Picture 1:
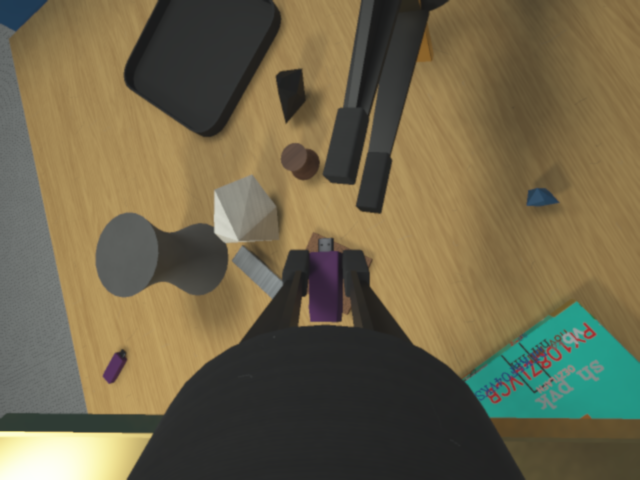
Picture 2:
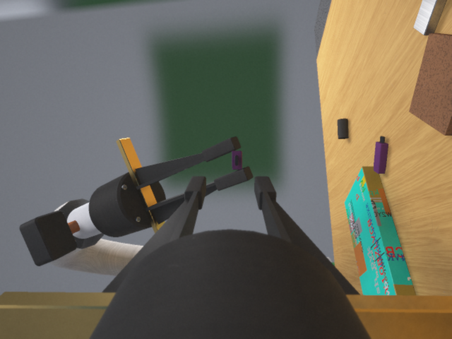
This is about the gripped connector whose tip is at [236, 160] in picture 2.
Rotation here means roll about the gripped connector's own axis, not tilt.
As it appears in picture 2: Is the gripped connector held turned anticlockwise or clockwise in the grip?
clockwise

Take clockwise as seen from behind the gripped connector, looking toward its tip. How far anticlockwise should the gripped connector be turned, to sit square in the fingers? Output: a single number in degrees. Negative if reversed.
-21
